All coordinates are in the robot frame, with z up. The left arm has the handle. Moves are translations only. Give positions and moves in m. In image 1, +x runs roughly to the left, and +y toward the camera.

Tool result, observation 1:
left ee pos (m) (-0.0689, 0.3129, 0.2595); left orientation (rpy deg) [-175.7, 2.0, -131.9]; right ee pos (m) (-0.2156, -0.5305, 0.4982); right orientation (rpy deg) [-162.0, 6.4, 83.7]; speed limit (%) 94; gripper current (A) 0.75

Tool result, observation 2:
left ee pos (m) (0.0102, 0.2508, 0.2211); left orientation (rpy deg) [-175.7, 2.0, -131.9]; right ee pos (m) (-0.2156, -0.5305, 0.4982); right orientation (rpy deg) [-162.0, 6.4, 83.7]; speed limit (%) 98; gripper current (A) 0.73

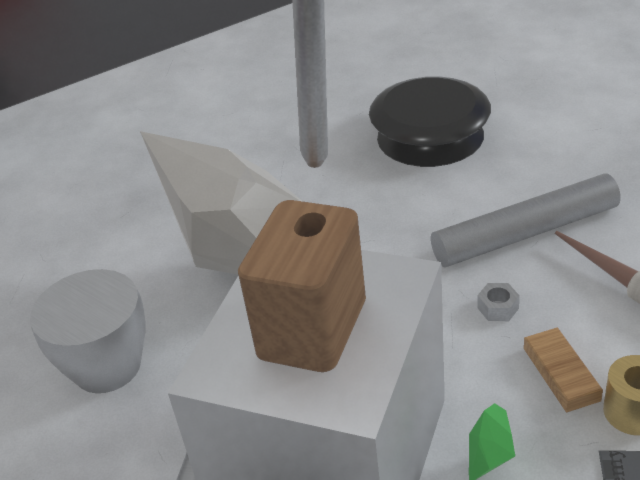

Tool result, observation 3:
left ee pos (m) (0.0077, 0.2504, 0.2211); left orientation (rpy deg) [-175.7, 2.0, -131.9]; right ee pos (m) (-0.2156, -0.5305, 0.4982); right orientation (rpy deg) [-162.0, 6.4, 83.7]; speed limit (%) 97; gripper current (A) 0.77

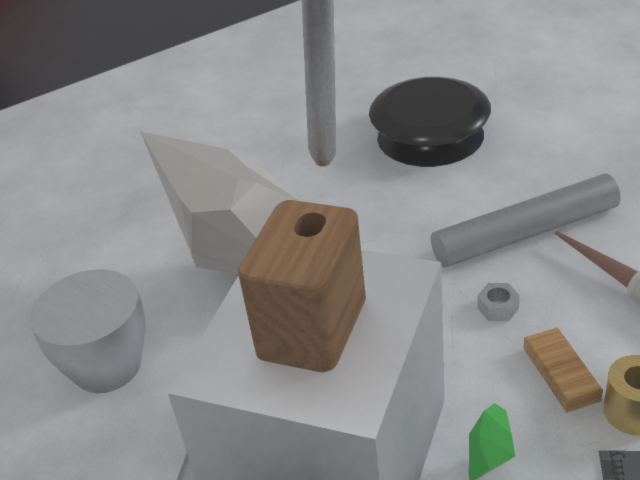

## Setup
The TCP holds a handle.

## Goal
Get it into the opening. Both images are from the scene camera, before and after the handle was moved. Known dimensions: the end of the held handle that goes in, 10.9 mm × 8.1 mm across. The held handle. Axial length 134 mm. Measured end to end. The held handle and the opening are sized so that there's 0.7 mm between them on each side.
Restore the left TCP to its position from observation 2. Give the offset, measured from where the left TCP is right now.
(0.0025, 0.0004, 0.0000)
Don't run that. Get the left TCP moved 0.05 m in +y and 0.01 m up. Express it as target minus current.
(0.0000, 0.0500, 0.0100)
